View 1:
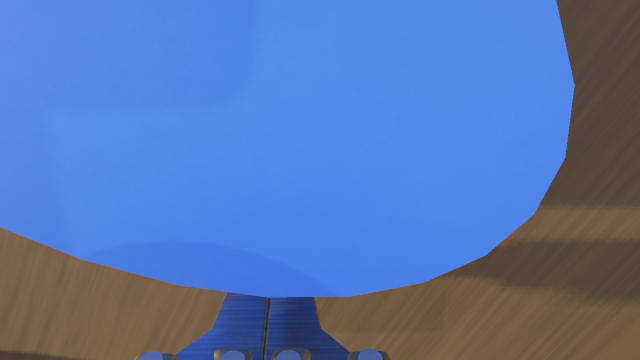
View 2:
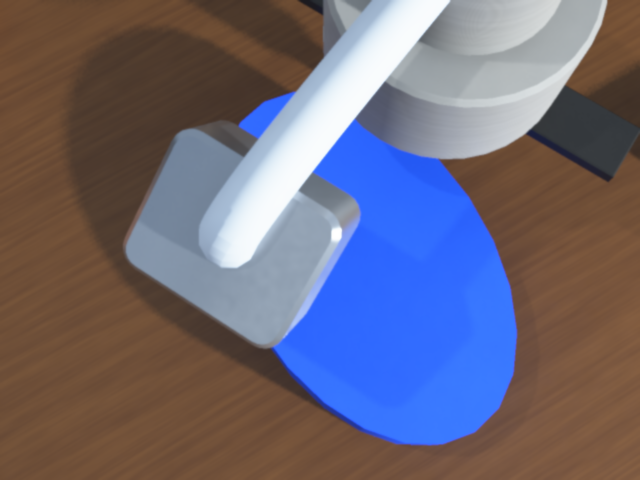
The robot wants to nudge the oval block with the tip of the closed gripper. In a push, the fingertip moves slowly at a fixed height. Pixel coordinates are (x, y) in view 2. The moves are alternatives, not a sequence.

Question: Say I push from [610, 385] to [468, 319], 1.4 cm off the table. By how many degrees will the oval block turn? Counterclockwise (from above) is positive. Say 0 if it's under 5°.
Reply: 0

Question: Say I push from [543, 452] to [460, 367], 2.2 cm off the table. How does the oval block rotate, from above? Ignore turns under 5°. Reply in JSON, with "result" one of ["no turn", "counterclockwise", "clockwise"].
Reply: {"result": "no turn"}

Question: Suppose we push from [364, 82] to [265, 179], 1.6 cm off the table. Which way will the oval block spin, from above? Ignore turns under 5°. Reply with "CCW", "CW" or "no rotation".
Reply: CCW
